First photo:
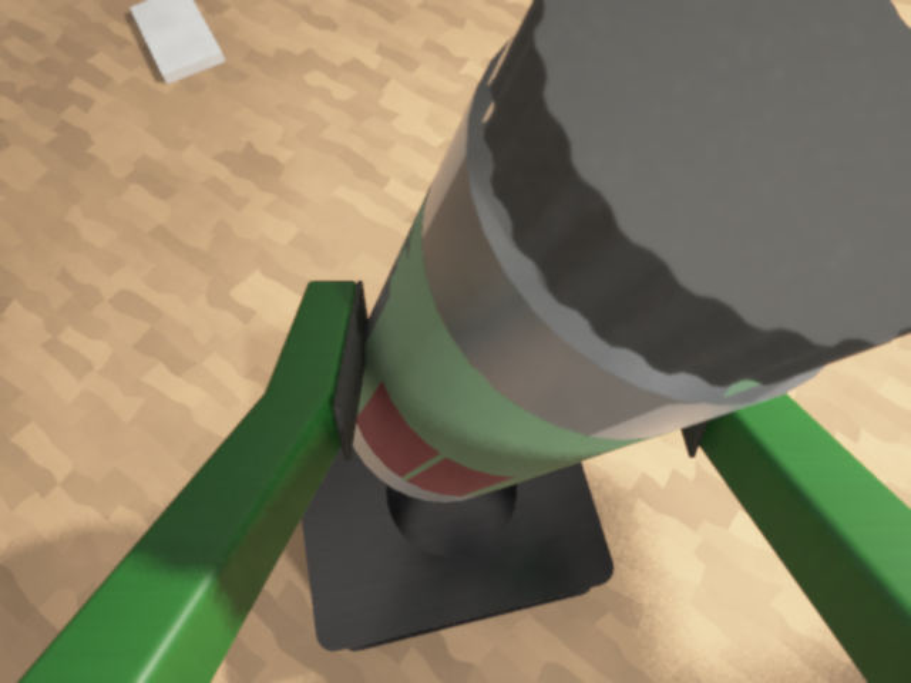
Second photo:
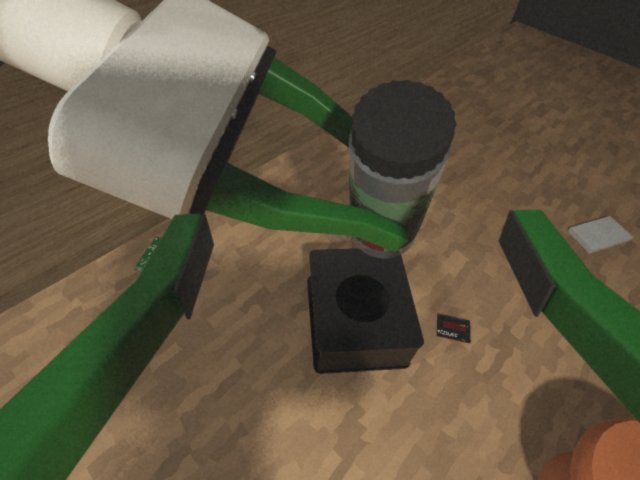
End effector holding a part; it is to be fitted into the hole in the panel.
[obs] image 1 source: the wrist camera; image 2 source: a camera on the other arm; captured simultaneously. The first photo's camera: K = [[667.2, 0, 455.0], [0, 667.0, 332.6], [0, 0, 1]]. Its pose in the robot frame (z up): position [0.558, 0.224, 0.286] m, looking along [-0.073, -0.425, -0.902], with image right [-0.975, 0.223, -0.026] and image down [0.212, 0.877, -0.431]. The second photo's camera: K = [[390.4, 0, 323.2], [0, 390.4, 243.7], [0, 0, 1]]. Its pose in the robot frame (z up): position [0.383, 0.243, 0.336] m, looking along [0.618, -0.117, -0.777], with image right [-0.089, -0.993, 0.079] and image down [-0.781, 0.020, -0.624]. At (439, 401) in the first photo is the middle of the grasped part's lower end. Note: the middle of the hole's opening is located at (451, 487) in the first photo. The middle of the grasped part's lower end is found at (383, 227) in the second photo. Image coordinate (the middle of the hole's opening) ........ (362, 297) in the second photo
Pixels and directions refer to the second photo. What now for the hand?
Swing the part's tail end 3° right and 18° away from the camera, pivoting on its bottom. Then slide it straight in.
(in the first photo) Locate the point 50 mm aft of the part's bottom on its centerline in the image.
(517, 331)
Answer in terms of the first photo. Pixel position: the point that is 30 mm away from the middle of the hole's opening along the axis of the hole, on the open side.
(448, 466)
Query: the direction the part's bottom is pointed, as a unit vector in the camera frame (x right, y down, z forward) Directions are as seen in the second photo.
[0.06, 0.38, 0.92]
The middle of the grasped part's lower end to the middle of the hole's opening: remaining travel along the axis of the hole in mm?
92.7 mm
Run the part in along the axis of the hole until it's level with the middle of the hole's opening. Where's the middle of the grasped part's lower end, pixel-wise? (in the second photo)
(362, 297)
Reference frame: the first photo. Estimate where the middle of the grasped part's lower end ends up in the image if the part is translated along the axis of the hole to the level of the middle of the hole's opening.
(451, 488)
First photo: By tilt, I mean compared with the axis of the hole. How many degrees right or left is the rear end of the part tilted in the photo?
18° right.
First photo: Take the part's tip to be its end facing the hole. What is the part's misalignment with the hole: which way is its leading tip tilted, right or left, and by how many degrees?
Left, 18 degrees
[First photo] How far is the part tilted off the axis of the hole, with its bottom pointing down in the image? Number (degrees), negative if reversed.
-6
